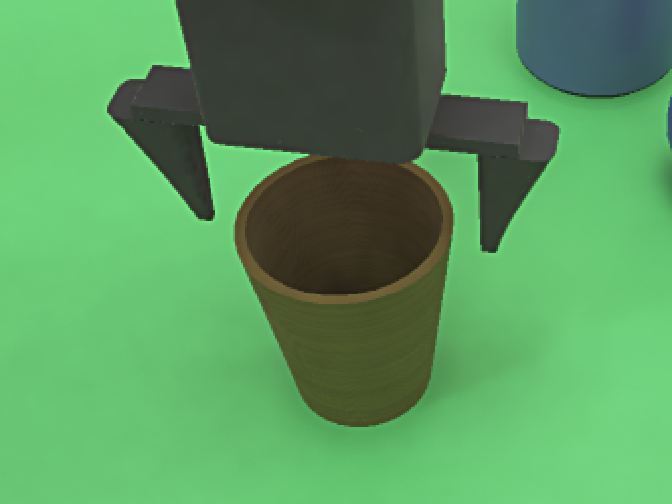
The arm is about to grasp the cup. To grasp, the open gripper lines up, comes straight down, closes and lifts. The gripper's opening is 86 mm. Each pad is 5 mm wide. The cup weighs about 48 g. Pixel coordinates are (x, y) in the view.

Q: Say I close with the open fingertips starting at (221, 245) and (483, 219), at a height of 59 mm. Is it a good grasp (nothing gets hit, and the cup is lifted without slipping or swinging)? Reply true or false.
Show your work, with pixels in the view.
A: Way in: clear.
The fingers overlap it by 17 mm from their tips.
Width at the pads: 64 mm
Once gripped, the pads press on it about 10° from head-on.
Weight: about 48 g
Center of mass: (355, 306), 11 mm horizontally from the middle of where it's gripped
The pads can hold that.
Answer: true
